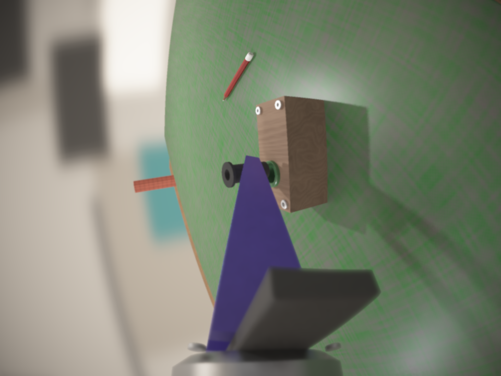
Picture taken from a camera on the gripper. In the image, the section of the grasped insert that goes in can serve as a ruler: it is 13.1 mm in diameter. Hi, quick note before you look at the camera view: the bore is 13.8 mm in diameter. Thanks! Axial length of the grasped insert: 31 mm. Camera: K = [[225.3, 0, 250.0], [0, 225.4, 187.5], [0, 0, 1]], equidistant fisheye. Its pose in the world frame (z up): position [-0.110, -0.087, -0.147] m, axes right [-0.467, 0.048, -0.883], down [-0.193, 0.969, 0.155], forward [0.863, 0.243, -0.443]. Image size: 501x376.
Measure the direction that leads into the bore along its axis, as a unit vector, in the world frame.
[0.00, 0.00, -1.00]

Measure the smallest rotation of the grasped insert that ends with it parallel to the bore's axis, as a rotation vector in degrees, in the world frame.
[-1, 5, 0]

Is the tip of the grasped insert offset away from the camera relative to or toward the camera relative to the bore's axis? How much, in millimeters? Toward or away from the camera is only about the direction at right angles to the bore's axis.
Away, 0.5 mm

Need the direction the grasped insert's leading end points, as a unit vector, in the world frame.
[0.09, 0.03, -1.00]

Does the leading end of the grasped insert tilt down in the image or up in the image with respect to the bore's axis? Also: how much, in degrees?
Down, 0.4°

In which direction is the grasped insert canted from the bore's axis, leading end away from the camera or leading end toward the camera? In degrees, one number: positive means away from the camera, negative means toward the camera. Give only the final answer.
5.1

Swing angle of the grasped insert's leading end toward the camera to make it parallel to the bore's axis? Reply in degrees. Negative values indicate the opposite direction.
5.1

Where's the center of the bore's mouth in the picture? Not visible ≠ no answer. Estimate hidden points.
[269, 174]

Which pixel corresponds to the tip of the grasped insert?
[264, 170]

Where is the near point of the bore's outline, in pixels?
[274, 173]

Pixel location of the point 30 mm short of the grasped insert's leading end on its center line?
[228, 174]

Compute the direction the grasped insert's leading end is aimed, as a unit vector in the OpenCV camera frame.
[0.84, -0.15, 0.52]

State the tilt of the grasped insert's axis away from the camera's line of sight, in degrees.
54.4°

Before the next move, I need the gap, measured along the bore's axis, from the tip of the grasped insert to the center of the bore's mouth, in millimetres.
3.3 mm

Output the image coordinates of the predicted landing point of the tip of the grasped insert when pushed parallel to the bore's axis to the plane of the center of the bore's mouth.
[268, 169]
